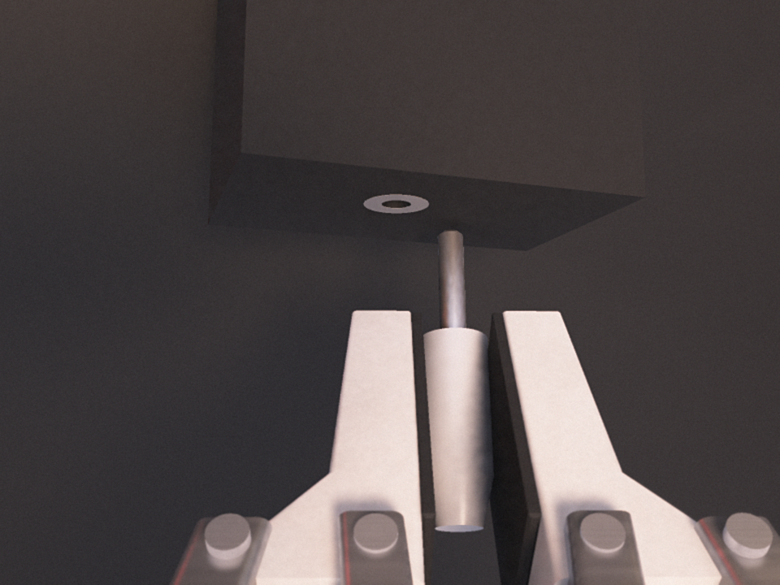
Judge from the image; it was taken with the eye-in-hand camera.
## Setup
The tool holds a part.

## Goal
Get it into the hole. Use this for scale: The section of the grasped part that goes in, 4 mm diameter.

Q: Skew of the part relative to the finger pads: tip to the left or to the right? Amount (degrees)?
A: 0 degrees

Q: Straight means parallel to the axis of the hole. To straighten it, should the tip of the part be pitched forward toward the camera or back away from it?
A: The tip should be pitched forward toward the camera.

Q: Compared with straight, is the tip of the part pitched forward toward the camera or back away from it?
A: The tip is pitched back away from the camera.

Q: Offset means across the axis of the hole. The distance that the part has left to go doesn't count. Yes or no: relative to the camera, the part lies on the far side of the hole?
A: Yes

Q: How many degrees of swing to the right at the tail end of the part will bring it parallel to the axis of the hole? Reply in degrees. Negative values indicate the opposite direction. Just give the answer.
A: -1

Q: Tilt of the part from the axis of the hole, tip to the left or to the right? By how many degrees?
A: 1 degree left
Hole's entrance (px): (396, 204)
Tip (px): (450, 233)
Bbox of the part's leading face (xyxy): [441, 229, 458, 237]
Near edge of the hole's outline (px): (395, 199)
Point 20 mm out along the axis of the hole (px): (395, 339)
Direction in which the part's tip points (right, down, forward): [0.00, -0.92, 0.40]
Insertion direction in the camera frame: [0.00, -0.98, 0.18]
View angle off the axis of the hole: 74 degrees
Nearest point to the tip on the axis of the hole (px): (396, 215)
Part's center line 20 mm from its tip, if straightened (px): (451, 359)
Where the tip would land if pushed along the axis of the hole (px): (450, 223)
